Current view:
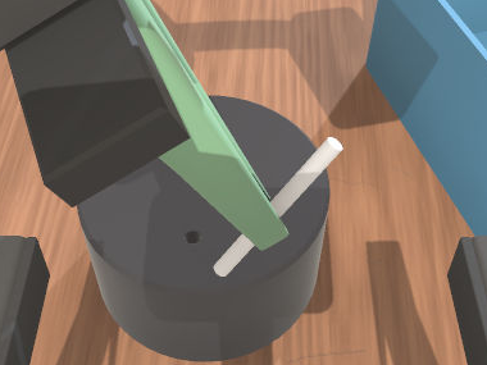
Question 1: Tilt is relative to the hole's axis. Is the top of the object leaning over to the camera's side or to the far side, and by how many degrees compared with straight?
To the far side, 8 degrees.

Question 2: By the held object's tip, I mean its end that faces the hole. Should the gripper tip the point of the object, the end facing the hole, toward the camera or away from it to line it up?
Away from it

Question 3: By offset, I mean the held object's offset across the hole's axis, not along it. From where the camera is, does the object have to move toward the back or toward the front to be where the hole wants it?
back

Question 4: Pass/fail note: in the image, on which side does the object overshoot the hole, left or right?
Right

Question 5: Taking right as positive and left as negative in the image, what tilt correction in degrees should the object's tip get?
33°

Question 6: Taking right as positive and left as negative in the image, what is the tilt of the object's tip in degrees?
-33°

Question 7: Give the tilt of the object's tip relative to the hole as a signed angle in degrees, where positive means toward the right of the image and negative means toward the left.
-33°
